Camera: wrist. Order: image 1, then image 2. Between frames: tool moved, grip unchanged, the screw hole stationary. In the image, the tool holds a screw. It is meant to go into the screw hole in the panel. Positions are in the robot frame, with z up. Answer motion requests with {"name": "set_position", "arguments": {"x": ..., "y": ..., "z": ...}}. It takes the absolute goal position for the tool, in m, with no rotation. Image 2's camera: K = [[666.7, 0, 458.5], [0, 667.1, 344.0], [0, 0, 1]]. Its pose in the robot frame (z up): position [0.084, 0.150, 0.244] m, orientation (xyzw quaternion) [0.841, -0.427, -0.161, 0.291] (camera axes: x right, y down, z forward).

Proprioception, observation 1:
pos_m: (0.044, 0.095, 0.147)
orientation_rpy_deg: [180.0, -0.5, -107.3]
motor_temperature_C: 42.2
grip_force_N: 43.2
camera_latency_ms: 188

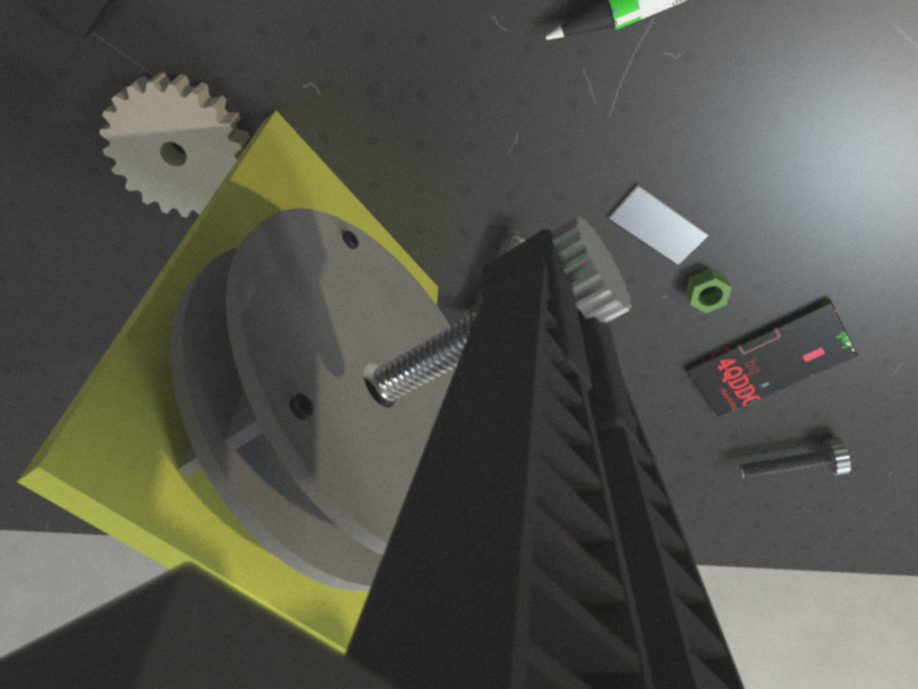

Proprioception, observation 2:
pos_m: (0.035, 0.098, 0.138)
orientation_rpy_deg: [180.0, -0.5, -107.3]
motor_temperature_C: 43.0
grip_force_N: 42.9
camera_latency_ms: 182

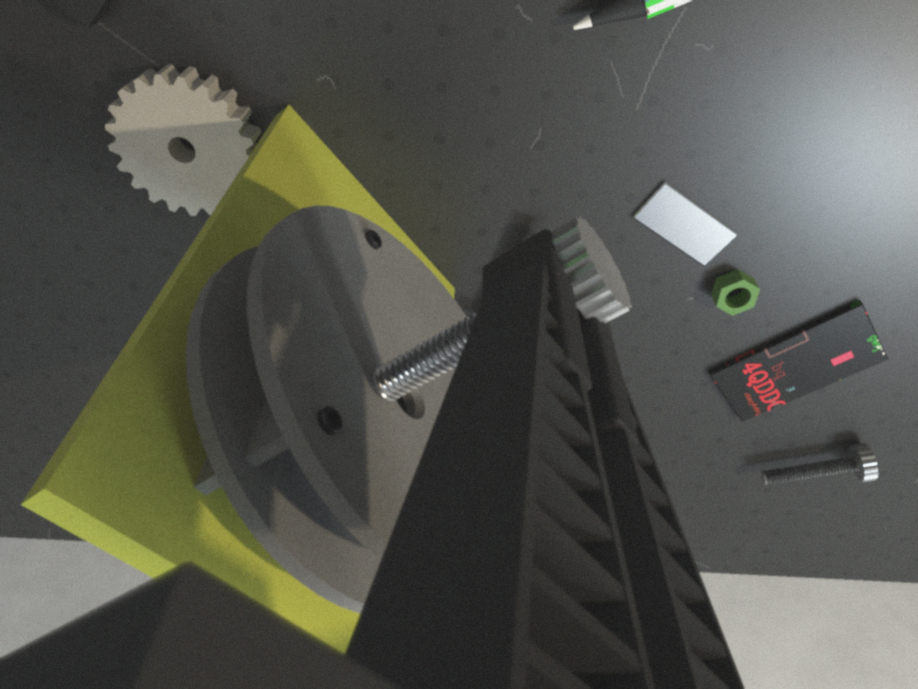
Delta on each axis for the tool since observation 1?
(-0.009, 0.003, -0.009)
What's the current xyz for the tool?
(0.035, 0.098, 0.138)
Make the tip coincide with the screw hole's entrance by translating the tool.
{"name": "set_position", "arguments": {"x": 0.031, "y": 0.090, "z": 0.133}}
